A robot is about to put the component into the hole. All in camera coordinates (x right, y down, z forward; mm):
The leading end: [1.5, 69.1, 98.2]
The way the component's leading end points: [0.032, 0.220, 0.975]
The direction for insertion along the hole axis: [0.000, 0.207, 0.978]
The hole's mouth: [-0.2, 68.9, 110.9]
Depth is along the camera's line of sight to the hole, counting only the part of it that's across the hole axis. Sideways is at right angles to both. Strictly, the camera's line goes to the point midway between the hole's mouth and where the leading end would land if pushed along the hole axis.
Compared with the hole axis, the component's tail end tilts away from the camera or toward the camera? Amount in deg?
1° toward

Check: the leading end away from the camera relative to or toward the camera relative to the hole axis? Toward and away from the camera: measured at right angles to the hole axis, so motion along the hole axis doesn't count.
away

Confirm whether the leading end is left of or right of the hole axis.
right

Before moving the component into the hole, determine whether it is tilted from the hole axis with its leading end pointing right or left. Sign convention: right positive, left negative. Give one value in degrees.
2
